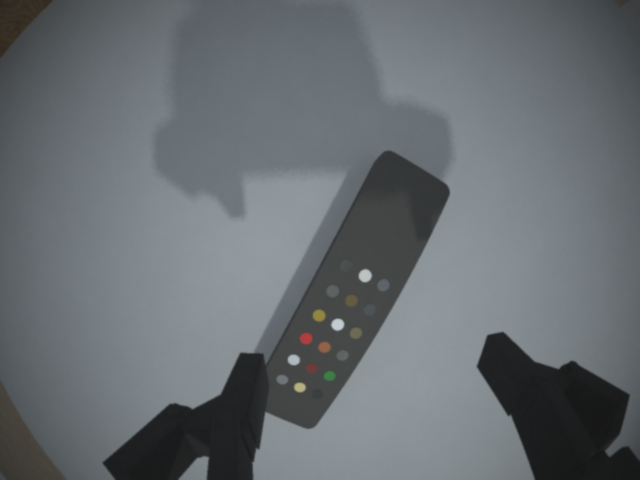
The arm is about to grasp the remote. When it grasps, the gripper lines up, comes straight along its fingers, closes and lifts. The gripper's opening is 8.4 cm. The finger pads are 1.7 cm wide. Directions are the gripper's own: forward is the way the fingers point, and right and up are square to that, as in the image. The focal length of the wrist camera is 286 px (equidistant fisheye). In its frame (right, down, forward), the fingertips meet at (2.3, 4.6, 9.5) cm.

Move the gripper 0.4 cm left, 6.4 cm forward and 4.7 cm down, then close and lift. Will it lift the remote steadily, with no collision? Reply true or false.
false
